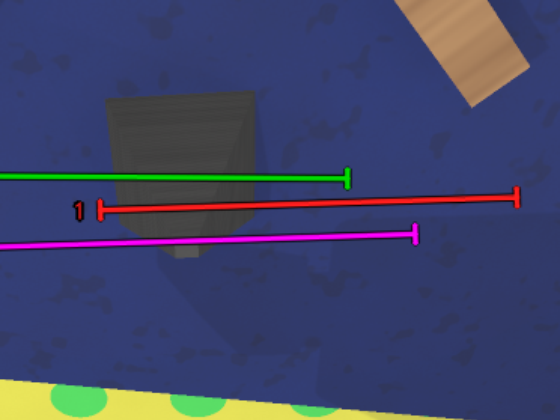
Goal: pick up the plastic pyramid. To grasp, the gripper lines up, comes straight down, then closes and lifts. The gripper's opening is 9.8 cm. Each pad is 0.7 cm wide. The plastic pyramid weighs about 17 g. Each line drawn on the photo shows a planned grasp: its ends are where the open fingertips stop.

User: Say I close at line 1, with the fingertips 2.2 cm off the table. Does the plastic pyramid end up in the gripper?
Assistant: Yes.
